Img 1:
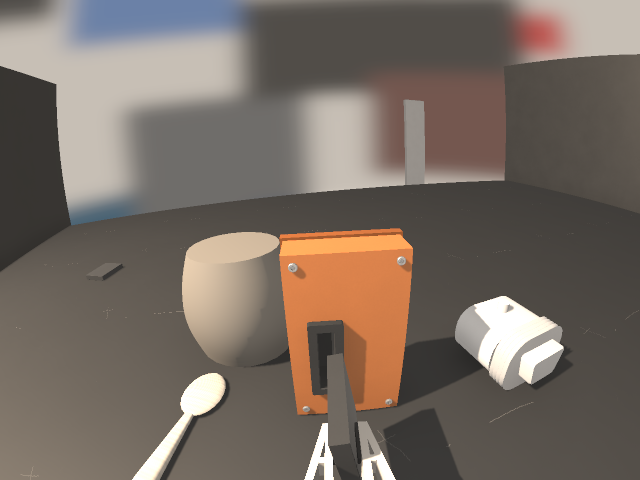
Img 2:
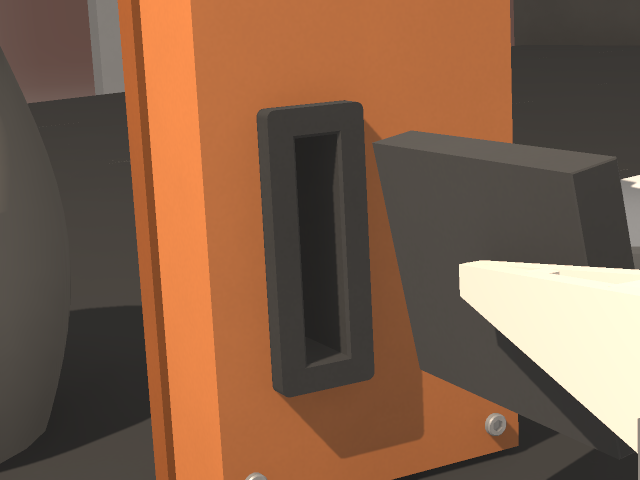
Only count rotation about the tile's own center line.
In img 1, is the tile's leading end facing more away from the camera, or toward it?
away

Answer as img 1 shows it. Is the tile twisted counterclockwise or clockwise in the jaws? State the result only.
counterclockwise

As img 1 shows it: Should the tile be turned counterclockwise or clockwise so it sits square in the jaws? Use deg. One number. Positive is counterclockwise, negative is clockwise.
-10

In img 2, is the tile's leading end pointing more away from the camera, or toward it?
away
